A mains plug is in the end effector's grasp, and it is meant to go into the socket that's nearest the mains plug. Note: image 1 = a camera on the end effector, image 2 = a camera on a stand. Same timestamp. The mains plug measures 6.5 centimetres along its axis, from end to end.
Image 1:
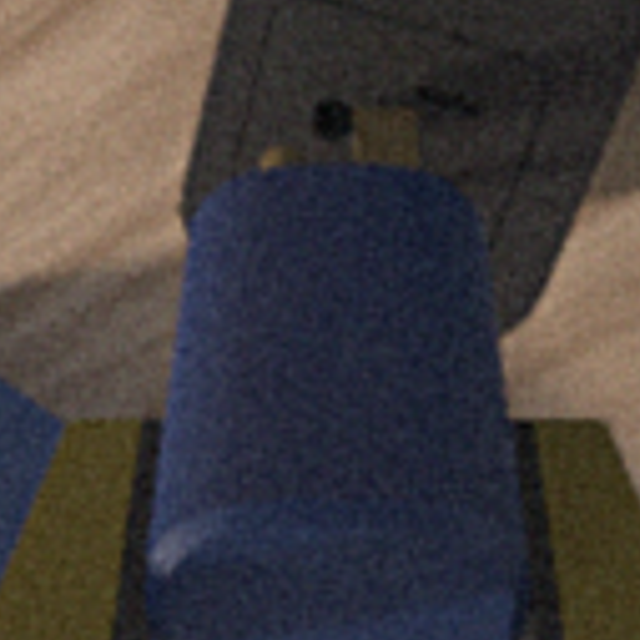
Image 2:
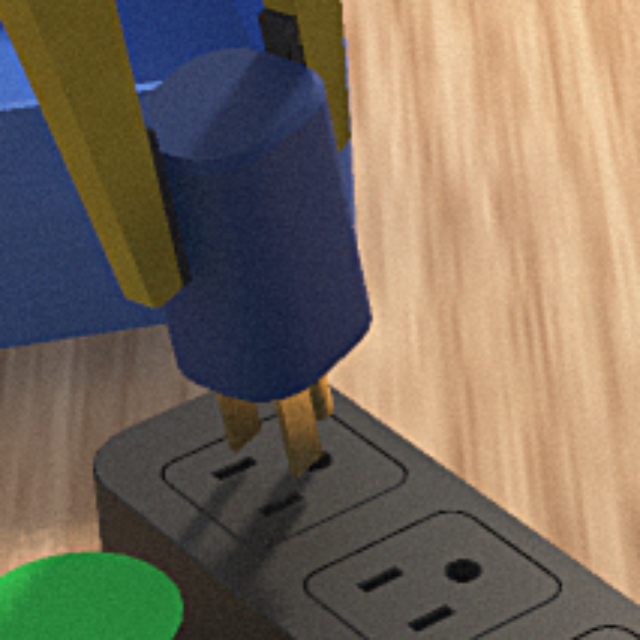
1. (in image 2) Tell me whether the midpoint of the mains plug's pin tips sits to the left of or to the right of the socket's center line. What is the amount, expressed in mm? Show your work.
Tip at [297, 434], socket at [284, 473]
Gap along the axis ≈ 4.4 mm
Pushed straight in, it lands at [298, 457]
Its miss has a component of 15.6 px to the right
Scale that way ≈ 6.29 px/mm
Offset = 15.6 / 6.29 = 2.5 mm
Final answer: Right, 2.5 mm

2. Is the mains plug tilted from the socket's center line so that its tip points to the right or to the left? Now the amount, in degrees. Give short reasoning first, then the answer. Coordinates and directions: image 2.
Tip at [297, 434]
50 mm back along its center line: [239, 183]
If it were straight, that would be at [279, 163]
The difference has a component of 41.9 px to the left
At about 6.63 px/mm, that's 41.9 / 6.63 = 6.3 mm
Its tail end leans asin(6.3 / 50) = 7° that way, so its tip points to the right
Final answer: Right, 7°

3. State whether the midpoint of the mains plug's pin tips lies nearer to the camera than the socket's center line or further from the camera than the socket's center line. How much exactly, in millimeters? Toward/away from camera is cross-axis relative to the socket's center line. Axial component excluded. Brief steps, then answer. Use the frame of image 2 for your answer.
Image 2: tip at [297, 434], socket at [284, 473]
Image 1: tip at [337, 161], socket at [386, 136]
Let g be the gap along the axis, d the offset away from image 2's camera, and s the offset to the right in image 2
s ≈ 2.5 mm
In image 2 it looks 6.1 mm out along the axis: 0.82 g + 0.57 d = 6.1
In image 1 it looks -4.6 mm across the axis (right is positive): -0.61 d - 0.79 s = -4.6
Solving: g = 4.4 mm, d = 4.3 mm
Final answer: Further, 4.3 mm

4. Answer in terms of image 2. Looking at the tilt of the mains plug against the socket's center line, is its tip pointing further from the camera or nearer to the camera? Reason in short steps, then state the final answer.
Tip at [297, 434]
50 mm back along its center line: [239, 183]
If it were straight, that would be at [279, 163]
The difference has a component of 14.0 px nearer to the camera
At about 3.34 px/mm, that's 14.0 / 3.34 = 4.2 mm
Its tail end leans asin(4.2 / 50) = 5° that way, so its tip points further from the camera
Final answer: Further

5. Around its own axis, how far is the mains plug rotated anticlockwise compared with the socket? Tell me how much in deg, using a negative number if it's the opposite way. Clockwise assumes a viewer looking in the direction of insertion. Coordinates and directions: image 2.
14

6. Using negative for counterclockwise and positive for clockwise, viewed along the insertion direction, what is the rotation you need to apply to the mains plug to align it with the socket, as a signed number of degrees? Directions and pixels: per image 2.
+14°
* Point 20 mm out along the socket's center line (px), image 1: [362, 236]
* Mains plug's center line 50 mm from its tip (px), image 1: [337, 491]
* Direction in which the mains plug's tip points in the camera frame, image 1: [0.00, -0.50, 0.87]
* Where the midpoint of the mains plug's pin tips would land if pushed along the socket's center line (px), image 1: [343, 140]
